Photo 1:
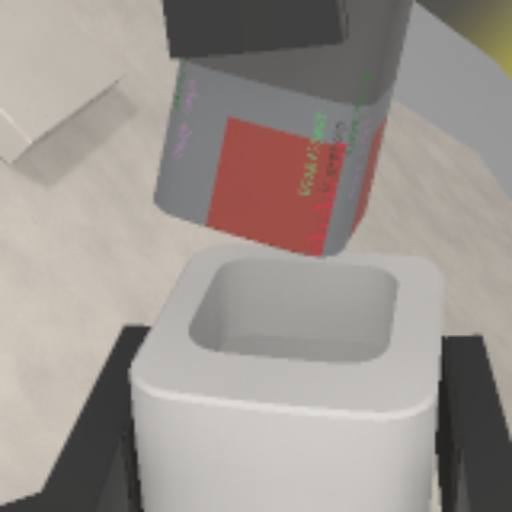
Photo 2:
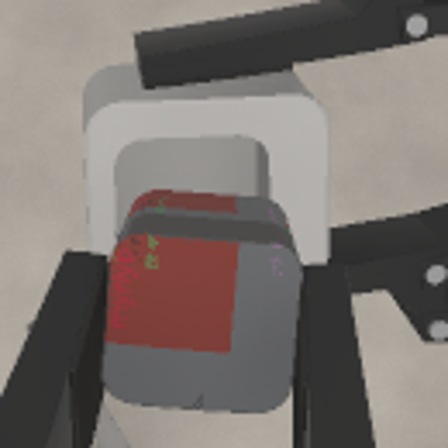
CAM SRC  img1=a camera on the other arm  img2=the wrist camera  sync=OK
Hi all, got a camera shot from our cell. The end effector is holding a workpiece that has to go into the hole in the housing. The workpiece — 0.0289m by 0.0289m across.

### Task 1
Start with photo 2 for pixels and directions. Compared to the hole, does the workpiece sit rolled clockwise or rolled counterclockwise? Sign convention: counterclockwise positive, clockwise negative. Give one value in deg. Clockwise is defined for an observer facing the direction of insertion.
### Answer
-6
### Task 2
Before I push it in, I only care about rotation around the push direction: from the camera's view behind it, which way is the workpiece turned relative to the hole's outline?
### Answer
Clockwise
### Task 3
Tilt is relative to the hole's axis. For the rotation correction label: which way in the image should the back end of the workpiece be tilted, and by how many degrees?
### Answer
Right, 5°
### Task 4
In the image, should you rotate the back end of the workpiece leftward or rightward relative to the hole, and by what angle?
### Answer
Rightward, 5°
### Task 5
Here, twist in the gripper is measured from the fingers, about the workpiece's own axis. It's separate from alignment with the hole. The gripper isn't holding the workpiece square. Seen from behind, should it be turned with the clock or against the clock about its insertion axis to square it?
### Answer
It should be turned against the clock.
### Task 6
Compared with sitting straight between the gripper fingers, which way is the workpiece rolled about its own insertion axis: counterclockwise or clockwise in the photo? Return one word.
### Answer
clockwise
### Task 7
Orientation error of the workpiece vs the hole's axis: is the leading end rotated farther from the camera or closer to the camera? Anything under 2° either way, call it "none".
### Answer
Farther
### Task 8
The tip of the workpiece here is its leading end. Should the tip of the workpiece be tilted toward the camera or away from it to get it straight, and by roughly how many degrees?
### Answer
Toward the camera, 12°
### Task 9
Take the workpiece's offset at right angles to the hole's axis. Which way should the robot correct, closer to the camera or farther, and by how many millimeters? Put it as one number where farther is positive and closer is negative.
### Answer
-5 mm
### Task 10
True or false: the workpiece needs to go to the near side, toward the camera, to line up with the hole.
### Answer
True
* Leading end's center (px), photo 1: [263, 207]
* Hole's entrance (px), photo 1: [297, 306]
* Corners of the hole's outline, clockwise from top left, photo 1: [224, 254], [400, 267], [386, 366], [178, 347]
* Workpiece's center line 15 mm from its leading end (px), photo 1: [282, 118]
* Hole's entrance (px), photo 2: [193, 207]
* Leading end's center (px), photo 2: [204, 266]
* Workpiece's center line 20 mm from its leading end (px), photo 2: [203, 294]
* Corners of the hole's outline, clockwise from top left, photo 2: [113, 139], [269, 133], [269, 270], [117, 278]
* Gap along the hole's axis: 18 mm
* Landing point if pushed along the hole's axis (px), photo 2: [193, 230]
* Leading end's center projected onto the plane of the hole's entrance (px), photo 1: [265, 304]
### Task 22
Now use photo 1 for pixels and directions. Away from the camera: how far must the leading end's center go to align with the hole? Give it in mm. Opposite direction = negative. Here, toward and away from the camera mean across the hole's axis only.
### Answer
-1
